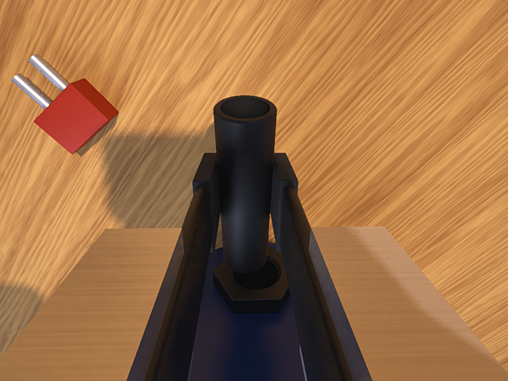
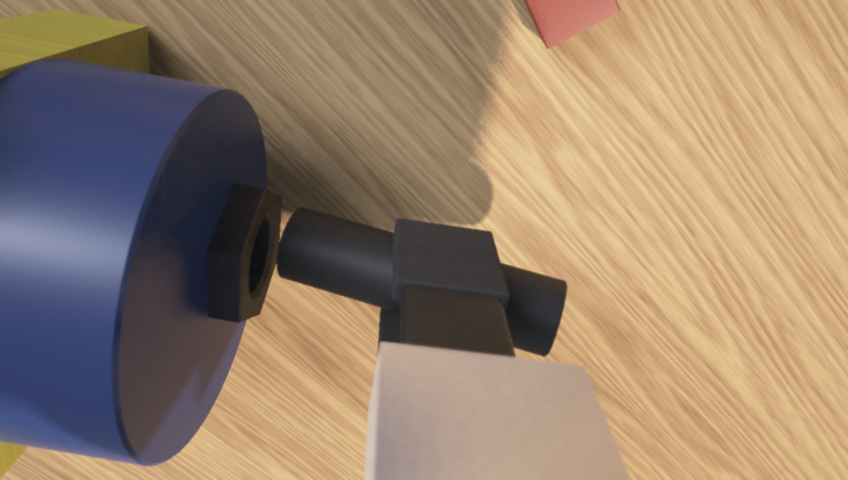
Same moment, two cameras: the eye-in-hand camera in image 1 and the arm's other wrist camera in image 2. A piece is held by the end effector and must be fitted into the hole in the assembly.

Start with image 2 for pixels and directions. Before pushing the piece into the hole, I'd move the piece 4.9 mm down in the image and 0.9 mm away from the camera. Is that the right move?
No. Swing the piece's rear end 6 degrees up in the image and 9 degrees away from the camera, pivoting on its tip. Then make that move, and guide it straight in.
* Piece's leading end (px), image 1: [245, 255]
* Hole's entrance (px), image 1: [255, 270]
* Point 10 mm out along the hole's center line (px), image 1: [255, 253]
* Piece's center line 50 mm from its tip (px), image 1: [245, 164]
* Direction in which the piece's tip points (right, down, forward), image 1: [-0.02, 0.77, 0.63]
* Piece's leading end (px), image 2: [293, 242]
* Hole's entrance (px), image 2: [262, 255]
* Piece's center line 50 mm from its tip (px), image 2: [473, 295]
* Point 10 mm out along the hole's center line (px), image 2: [299, 262]
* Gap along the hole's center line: 7.6 mm
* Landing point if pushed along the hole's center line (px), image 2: [265, 237]
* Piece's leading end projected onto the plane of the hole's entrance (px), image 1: [245, 267]
